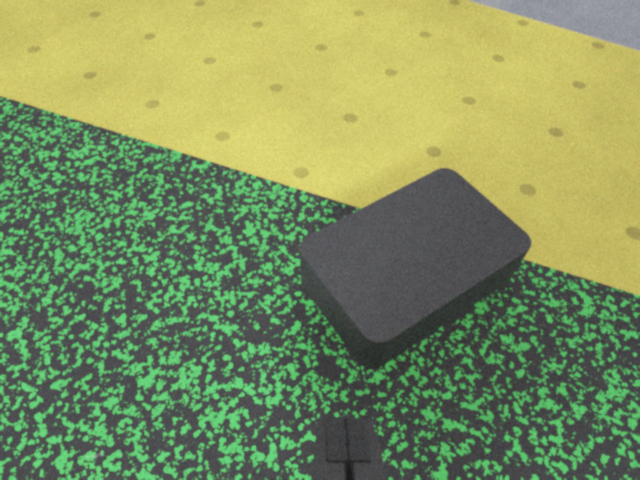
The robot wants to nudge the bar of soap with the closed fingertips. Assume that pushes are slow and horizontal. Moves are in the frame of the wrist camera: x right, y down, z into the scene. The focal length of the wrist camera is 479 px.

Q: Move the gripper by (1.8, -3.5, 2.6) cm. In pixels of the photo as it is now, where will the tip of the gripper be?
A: (389, 315)

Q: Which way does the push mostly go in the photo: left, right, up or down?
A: up

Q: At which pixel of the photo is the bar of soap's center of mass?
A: (411, 260)

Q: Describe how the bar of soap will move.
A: It slides along with almost no turn.
